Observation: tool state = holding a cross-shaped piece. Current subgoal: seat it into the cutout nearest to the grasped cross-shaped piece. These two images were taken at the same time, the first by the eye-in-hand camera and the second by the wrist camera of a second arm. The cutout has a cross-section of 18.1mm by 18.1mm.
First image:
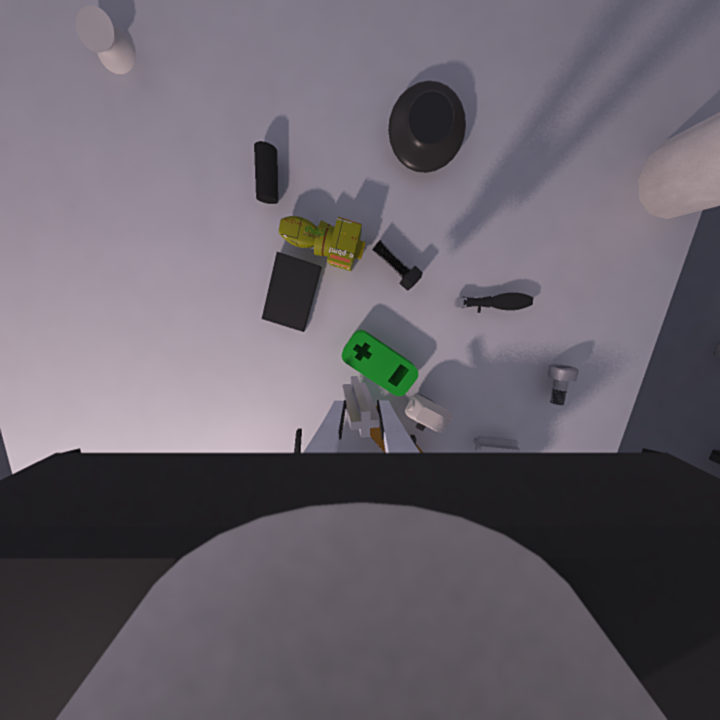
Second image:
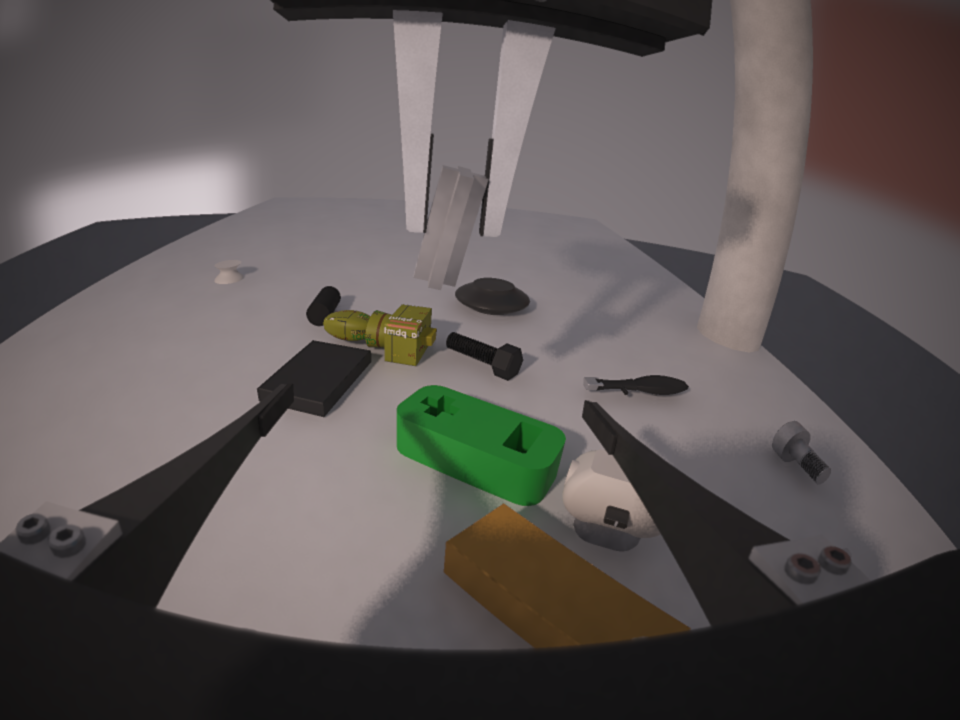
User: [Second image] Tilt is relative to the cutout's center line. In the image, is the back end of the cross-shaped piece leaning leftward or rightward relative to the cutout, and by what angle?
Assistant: Rightward, 11°
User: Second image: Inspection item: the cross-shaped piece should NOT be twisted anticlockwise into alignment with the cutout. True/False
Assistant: True
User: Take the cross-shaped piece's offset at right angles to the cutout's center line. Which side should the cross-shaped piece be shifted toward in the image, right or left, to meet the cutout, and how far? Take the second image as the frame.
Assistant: Right, 5.7 mm
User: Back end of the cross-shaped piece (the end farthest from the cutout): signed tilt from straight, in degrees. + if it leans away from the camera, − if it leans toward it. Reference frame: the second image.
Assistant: -7°
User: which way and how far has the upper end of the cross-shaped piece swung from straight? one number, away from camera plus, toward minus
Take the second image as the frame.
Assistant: -7°
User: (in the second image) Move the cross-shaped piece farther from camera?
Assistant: Yes
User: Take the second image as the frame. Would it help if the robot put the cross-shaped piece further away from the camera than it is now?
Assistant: Yes
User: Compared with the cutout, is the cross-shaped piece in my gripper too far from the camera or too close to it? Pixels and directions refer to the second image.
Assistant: It's too close to the camera.
